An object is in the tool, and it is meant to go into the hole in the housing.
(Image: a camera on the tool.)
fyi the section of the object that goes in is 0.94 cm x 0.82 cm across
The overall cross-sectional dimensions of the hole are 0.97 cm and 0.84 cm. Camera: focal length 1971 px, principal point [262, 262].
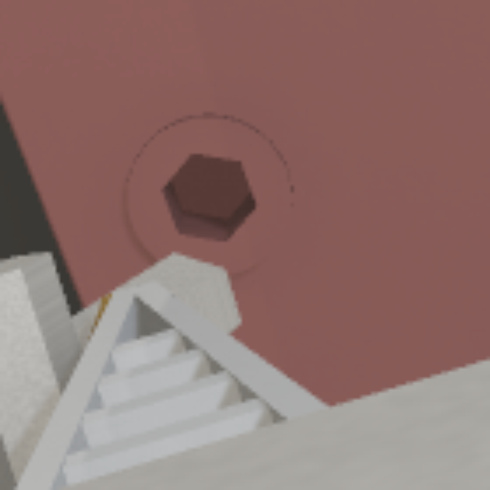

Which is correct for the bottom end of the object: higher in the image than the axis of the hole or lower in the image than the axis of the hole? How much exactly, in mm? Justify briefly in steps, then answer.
Tip at [192, 303], hole at [209, 198]
Gap along the axis ≈ 31.1 mm
Pushed straight in, it lands at [203, 225]
Its miss has a component of 27.7 px down in the image
Scale that way ≈ 9.79 px/mm
Offset = 27.7 / 9.79 = 2.8 mm
Answer: Lower, 2.8 mm

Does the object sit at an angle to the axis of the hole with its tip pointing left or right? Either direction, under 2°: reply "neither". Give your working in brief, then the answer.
Tip at [192, 303]
30 mm back along its center line: [37, 413]
If it were straight, that would be at [178, 411]
The difference has a component of 142.6 px left
At about 14.19 px/mm, that's 142.6 / 14.19 = 10.0 mm
Its rear end leans asin(10.0 / 30) = 19° that way, so its tip points right
Answer: Right
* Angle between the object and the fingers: 20°
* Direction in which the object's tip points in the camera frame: [0.33, -0.24, 0.91]
